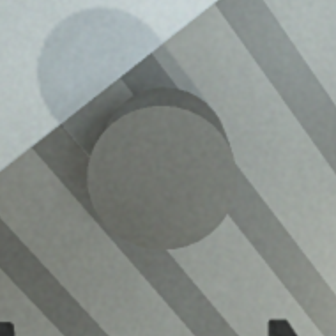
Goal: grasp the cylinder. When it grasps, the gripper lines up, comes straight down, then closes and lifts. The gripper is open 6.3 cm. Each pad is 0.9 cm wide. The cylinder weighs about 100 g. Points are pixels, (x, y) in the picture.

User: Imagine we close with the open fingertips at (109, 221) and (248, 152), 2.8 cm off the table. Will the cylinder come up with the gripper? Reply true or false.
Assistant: true
